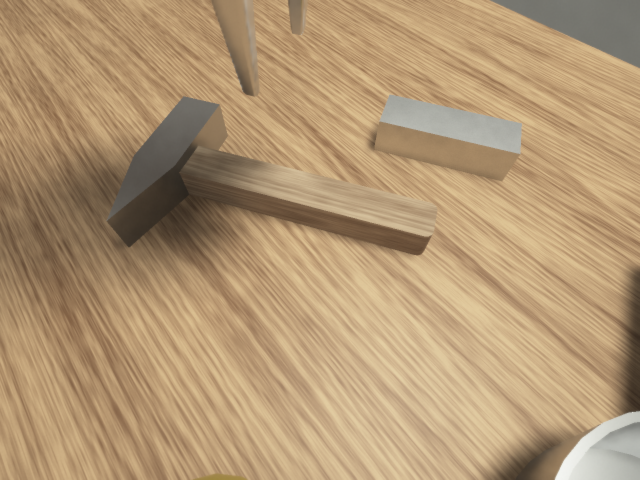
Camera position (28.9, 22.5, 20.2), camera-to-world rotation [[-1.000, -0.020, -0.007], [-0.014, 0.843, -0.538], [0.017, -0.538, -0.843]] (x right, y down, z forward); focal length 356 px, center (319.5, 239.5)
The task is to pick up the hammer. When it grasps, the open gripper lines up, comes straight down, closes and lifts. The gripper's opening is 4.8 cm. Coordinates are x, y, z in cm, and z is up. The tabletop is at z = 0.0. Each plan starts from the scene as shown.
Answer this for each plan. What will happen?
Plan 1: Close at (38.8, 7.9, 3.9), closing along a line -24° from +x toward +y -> The fingers miss it, and close on air.
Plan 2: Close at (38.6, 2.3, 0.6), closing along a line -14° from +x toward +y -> It's held firmly, and lifts cleanly.
